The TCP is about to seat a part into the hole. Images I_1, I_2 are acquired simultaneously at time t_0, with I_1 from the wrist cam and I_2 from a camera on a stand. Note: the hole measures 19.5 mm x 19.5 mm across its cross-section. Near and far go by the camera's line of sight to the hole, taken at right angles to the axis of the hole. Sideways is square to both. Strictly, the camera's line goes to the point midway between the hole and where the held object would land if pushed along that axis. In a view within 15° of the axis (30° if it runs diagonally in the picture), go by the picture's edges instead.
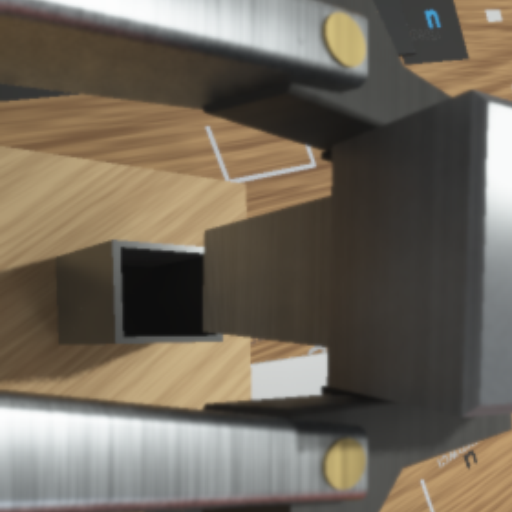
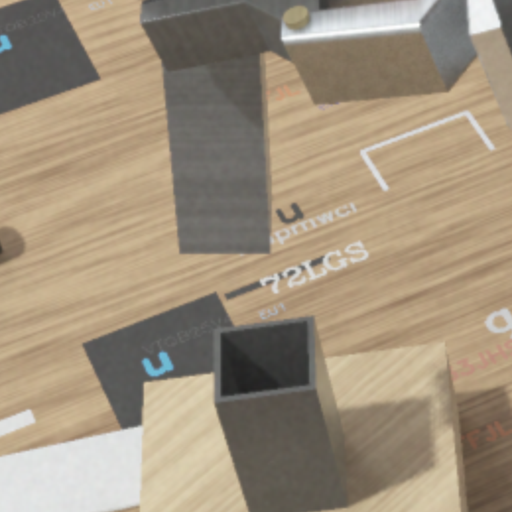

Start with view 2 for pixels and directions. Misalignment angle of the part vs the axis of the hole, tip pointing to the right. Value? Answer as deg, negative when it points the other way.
-8.8
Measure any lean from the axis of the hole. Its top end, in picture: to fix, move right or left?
left
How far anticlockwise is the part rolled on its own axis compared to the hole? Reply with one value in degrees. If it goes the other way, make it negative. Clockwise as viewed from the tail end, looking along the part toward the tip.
-1.5
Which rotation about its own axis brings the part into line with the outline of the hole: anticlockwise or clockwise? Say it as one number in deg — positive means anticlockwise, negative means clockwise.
1.5
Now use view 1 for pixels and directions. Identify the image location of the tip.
(256, 284)
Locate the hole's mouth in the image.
(171, 293)
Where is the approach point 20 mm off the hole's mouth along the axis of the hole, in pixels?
(208, 288)
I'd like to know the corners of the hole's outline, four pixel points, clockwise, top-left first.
(120, 246), (214, 253), (217, 335), (123, 337)
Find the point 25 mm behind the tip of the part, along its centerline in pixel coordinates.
(306, 281)
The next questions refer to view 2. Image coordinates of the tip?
(226, 224)
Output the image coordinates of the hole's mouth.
(264, 358)
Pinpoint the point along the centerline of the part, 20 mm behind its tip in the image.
(221, 149)
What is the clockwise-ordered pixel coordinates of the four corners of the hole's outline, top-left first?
(220, 332), (307, 320), (309, 385), (220, 397)
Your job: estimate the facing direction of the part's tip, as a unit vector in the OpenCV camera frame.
[-0.11, 0.72, 0.68]
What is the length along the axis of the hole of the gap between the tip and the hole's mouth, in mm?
41
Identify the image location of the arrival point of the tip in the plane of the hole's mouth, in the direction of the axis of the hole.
(264, 356)
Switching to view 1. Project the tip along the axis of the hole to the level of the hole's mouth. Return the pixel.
(171, 295)
